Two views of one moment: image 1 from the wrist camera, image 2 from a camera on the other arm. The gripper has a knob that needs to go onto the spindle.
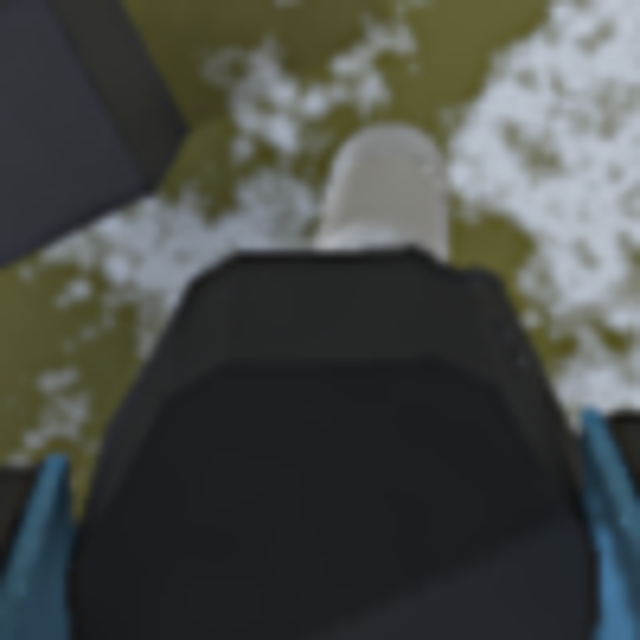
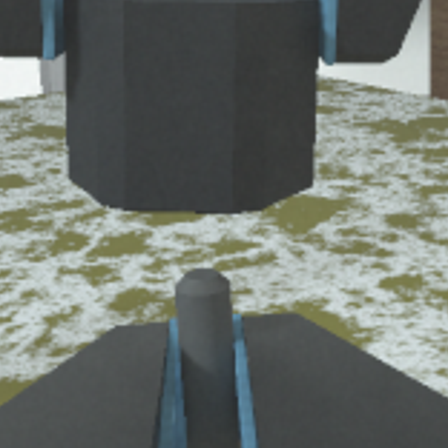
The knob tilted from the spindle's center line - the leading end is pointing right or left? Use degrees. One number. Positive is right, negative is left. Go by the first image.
-4
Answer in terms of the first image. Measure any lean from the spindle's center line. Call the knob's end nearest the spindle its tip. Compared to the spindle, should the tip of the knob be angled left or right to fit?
Right.
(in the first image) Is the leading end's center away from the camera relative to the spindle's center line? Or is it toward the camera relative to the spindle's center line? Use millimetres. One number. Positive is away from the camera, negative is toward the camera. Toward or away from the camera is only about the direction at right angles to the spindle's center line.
-3.5
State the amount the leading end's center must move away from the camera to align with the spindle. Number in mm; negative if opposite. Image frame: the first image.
3.5
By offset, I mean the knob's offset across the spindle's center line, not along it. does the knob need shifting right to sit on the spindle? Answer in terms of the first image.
yes
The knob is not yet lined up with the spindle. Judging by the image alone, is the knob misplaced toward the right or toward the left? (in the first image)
Toward the left
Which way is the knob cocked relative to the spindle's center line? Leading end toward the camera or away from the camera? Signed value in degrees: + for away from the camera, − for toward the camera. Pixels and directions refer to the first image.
1
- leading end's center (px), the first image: [330, 445]
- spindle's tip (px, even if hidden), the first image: [354, 453]
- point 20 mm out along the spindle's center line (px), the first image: [332, 623]
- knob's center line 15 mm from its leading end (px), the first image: [335, 574]
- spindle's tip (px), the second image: [201, 273]
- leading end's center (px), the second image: [191, 181]
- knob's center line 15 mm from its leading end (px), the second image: [192, 19]
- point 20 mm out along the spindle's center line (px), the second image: [186, 56]
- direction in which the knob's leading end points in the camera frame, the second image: [-0.02, 0.97, 0.22]
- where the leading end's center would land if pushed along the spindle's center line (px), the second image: [197, 260]
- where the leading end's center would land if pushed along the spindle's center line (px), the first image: [339, 391]
